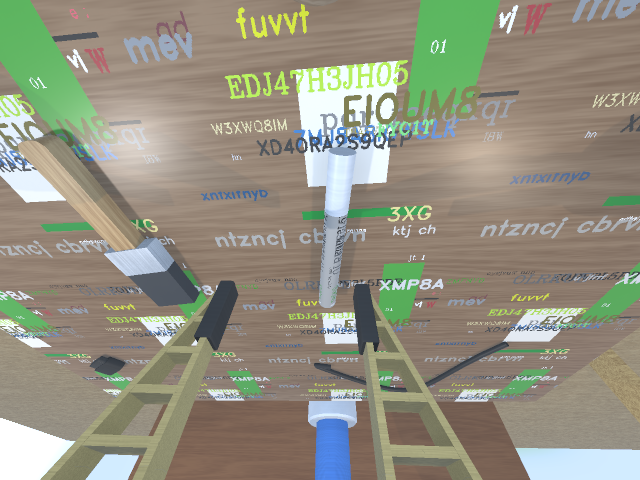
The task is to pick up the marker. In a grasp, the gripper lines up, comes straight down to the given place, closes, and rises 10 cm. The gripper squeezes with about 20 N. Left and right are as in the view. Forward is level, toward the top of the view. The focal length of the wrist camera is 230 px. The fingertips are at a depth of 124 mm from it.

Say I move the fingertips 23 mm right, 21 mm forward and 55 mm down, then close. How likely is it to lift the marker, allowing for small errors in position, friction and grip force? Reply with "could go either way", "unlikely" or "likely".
could go either way
